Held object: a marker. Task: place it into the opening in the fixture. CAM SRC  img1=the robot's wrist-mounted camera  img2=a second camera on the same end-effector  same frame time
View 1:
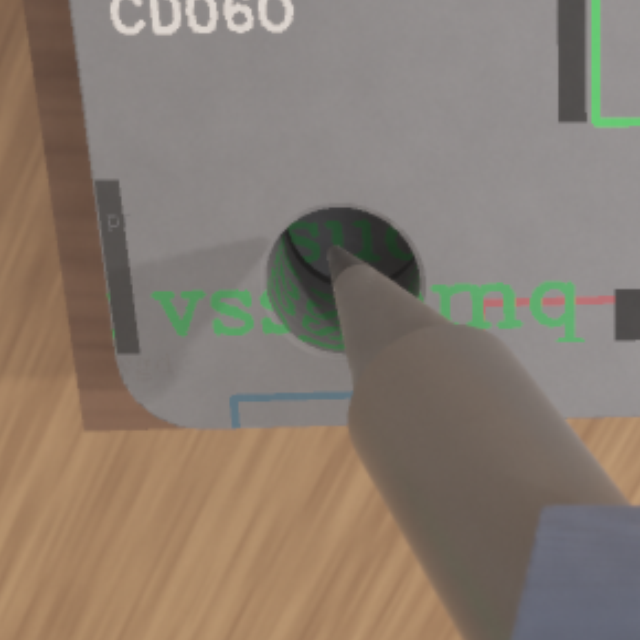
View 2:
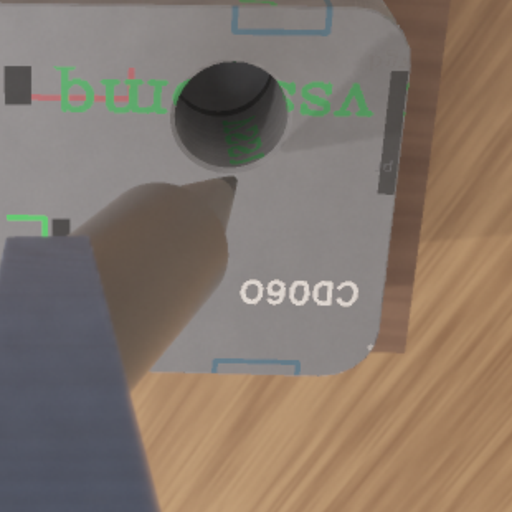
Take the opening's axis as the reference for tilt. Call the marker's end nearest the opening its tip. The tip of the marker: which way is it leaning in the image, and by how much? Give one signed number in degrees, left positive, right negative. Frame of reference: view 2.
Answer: -17°
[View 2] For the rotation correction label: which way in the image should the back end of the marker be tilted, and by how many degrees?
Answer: Right, 17°
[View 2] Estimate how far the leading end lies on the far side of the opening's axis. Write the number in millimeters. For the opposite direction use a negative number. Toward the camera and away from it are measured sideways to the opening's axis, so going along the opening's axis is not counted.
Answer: +7
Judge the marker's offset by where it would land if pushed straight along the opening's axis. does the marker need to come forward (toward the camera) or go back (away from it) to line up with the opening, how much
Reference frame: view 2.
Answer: forward, 7 mm
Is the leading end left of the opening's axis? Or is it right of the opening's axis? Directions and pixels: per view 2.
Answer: Left
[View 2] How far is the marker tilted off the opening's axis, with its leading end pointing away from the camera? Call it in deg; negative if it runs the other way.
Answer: +12
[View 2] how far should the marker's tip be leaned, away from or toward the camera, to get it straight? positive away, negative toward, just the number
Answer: -12°
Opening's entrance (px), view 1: (342, 283)
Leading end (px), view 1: (334, 252)
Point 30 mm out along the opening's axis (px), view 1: (324, 371)
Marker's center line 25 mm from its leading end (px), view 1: (398, 348)
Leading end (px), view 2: (231, 181)
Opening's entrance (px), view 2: (231, 117)
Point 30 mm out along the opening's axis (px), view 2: (245, 187)
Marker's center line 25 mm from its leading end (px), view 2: (189, 221)
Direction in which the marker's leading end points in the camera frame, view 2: [0.37, -0.27, 0.89]
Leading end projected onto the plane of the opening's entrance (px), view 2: (227, 157)
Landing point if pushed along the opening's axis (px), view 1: (340, 226)
